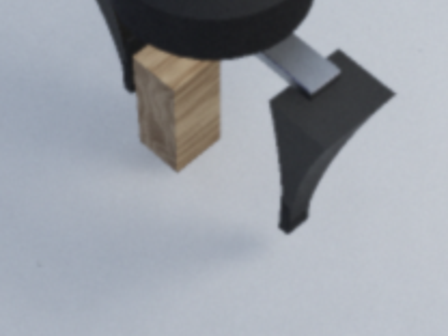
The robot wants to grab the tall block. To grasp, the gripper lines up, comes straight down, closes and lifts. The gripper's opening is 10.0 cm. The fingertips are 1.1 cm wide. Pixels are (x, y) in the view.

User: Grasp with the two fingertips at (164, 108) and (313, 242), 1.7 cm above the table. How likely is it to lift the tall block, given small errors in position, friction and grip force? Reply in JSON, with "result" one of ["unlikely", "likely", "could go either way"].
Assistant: {"result": "unlikely"}
